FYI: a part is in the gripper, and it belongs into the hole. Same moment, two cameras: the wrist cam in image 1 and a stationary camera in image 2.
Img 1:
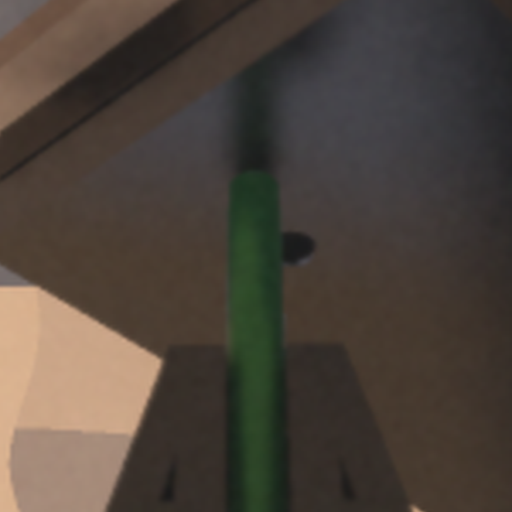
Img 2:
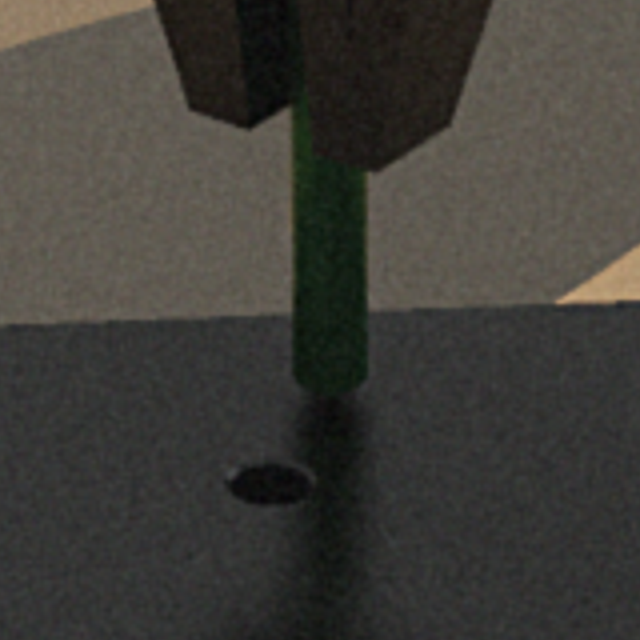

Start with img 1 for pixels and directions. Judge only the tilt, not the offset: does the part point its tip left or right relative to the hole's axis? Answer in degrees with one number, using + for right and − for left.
0
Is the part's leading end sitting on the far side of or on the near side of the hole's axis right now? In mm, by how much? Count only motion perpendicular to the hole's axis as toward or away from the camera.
near side, 10.1 mm
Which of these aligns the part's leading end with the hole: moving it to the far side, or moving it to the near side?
far side
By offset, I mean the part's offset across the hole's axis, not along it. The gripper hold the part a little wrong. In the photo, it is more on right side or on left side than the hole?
Left side
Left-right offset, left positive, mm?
3.1 mm
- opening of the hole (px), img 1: (289, 249)
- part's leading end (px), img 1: (253, 183)
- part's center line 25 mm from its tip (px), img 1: (257, 447)
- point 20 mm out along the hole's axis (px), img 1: (294, 443)
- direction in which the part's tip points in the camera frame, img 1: [0.01, -0.73, 0.68]
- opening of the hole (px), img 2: (270, 482)
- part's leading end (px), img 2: (330, 382)
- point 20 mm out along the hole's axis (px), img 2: (269, 165)
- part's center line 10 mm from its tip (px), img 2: (329, 234)
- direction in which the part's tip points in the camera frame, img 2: [0.04, 0.90, 0.43]
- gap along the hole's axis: 0.8 mm
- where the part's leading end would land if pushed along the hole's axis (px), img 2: (330, 394)
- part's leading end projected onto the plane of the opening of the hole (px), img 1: (253, 176)
